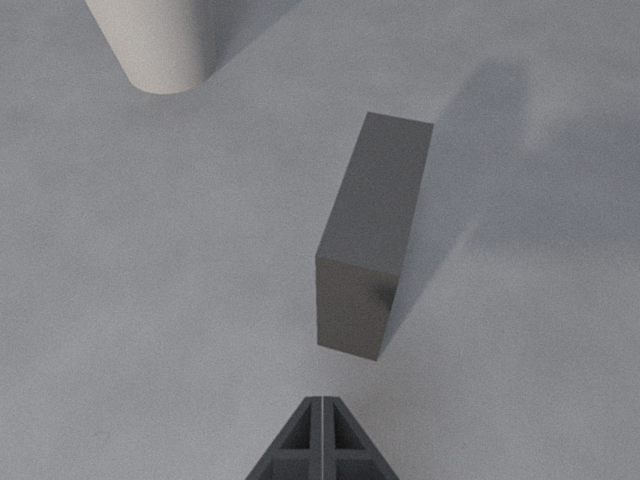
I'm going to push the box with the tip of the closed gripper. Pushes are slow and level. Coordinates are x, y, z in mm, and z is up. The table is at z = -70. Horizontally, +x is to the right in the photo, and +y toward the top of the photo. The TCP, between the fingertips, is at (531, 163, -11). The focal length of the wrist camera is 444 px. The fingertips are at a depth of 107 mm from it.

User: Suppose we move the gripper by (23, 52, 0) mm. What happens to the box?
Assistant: It slides, and turns counterclockwise by about 10° (seen from above).

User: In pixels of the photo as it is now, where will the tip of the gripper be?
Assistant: (395, 247)

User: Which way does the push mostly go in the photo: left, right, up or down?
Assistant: up

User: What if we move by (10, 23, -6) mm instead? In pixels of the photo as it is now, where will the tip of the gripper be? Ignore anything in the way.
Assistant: (356, 343)

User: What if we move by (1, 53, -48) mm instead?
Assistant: (323, 313)

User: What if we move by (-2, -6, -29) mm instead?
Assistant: (316, 472)
